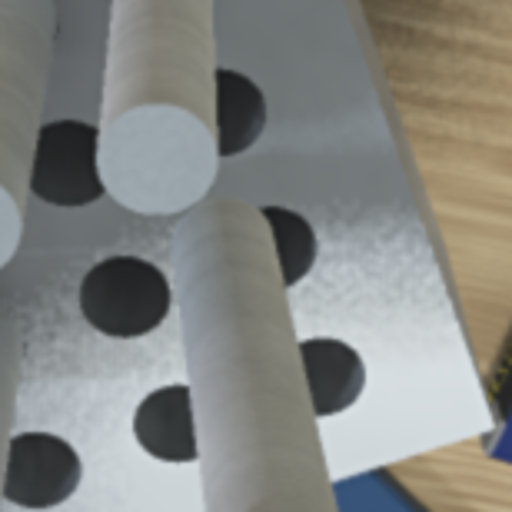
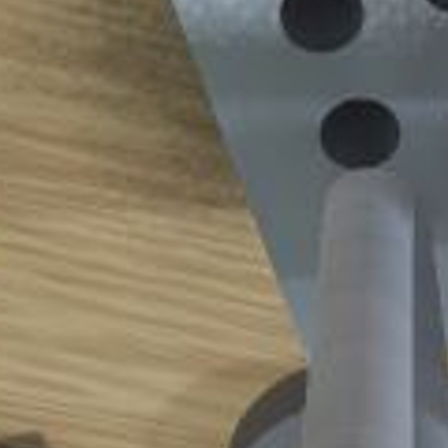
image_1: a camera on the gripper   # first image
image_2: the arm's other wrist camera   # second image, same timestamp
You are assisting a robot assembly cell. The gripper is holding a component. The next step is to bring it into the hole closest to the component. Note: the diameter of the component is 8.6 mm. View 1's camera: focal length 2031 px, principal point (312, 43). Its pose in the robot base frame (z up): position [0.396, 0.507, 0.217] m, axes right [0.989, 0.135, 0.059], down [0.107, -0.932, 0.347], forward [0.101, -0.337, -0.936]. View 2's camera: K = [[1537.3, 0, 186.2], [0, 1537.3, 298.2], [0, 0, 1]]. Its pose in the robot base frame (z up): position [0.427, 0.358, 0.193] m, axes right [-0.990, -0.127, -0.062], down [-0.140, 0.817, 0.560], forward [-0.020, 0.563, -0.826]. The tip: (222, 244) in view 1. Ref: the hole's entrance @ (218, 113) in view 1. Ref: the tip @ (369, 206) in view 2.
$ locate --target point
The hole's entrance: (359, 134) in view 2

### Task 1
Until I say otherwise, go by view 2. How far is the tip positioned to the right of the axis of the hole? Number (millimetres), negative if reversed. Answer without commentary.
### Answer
+0.5
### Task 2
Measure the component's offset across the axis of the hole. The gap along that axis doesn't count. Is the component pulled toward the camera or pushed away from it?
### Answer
pulled
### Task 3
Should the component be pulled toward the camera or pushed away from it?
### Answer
pushed
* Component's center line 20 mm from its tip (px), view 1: (243, 361)
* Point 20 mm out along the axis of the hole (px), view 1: (222, 203)
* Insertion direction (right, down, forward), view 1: [-0.06, -0.35, 0.94]
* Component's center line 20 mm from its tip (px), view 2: (363, 323)
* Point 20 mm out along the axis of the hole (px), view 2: (366, 229)
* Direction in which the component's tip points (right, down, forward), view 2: [0.12, -0.56, 0.82]
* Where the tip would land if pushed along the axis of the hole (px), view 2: (362, 108)
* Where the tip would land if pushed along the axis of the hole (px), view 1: (218, 145)
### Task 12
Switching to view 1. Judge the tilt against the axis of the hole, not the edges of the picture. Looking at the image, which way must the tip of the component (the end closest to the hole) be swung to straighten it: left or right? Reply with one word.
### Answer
right
